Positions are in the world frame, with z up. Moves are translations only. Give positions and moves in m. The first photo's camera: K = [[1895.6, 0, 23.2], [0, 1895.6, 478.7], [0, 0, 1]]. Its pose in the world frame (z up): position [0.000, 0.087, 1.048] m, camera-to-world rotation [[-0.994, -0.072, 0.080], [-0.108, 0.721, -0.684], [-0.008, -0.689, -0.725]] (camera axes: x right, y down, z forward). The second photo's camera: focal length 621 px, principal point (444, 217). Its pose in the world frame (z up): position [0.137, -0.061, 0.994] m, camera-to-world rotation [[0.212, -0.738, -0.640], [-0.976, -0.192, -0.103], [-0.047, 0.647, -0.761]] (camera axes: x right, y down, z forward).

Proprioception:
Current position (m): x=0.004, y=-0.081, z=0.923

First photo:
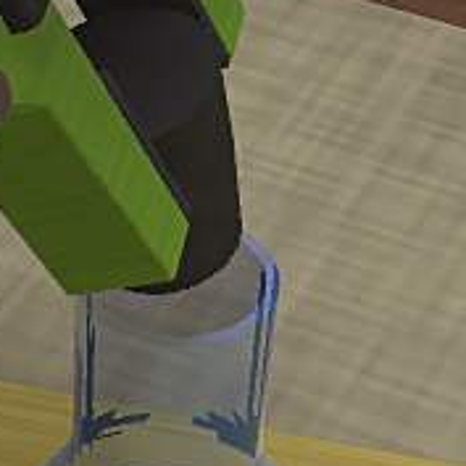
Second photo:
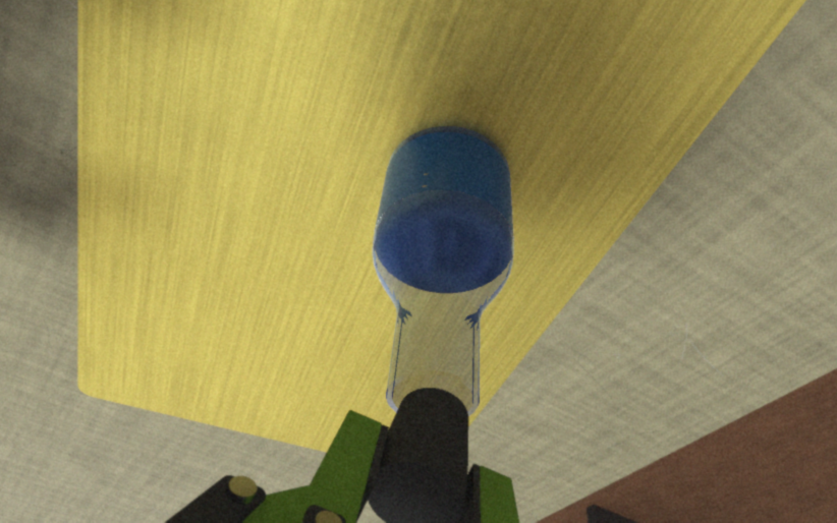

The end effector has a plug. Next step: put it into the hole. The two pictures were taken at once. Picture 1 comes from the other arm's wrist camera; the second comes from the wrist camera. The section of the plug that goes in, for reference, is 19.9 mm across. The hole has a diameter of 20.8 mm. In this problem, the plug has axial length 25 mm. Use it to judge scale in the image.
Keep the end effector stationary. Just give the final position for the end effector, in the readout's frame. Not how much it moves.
x=0.004, y=-0.081, z=0.923
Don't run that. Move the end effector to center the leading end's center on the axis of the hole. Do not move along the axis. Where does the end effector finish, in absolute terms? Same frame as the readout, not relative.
x=0.003, y=-0.081, z=0.923
